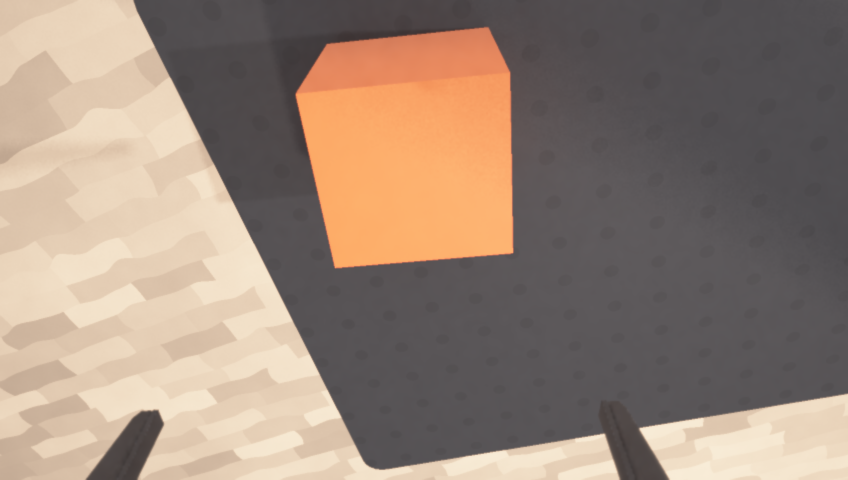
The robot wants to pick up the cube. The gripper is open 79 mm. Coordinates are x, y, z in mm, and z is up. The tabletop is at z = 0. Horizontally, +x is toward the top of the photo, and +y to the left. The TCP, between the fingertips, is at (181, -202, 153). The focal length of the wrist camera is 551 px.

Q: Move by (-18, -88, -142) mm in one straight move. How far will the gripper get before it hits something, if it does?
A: About 108 mm
